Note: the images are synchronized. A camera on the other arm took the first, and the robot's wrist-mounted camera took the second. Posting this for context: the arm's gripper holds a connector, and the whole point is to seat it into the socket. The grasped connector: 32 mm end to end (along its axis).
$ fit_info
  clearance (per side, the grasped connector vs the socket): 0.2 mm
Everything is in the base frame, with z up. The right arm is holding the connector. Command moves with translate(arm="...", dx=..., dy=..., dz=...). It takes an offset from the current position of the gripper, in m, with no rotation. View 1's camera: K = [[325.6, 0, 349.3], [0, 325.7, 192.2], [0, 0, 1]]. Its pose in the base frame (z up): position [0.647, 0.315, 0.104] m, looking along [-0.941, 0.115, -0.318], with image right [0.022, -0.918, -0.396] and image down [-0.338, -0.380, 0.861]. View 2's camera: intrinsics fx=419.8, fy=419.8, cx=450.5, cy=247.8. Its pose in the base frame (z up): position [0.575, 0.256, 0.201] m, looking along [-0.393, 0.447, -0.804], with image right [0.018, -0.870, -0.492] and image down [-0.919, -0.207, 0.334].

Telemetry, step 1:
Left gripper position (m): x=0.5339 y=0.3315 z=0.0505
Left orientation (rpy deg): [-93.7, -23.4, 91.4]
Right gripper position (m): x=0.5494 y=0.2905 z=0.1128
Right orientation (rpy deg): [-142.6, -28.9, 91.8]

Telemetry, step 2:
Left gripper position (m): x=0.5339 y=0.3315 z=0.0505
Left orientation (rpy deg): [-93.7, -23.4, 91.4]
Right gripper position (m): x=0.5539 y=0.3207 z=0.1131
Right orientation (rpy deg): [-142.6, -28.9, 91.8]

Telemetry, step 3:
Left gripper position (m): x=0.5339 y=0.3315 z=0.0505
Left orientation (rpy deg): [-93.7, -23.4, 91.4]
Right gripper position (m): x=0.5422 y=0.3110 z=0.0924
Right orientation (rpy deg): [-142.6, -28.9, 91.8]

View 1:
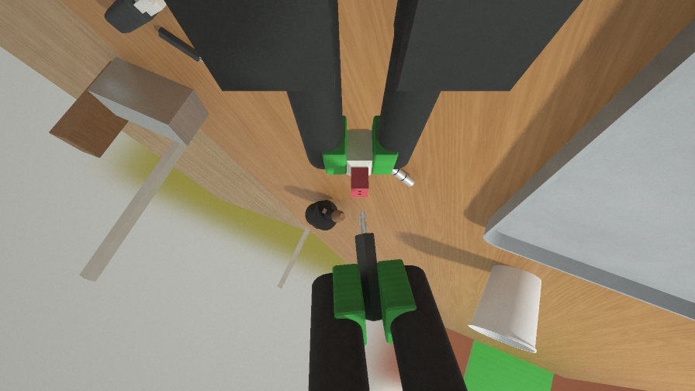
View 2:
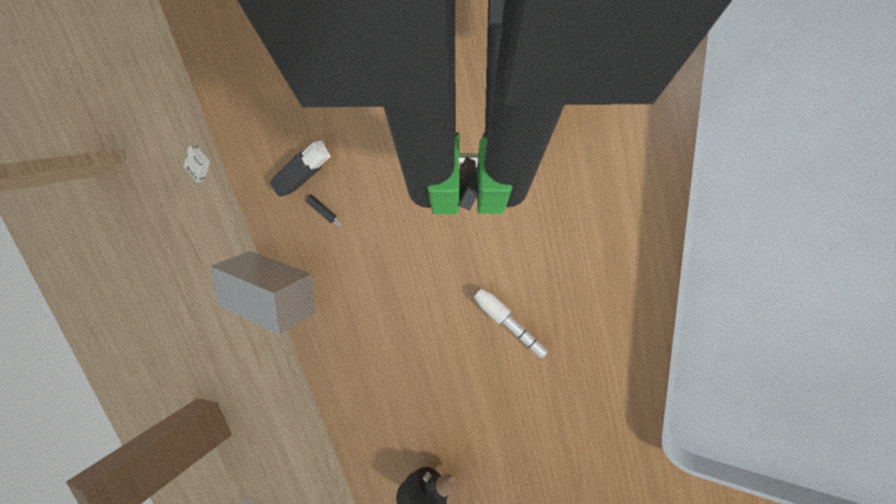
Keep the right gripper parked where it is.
translate(arm="right", dx=0.0000, dy=0.0000, dz=0.0000)
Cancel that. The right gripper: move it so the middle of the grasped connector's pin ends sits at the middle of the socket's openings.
translate(arm="right", dx=-0.0090, dy=0.0039, dz=-0.0087)
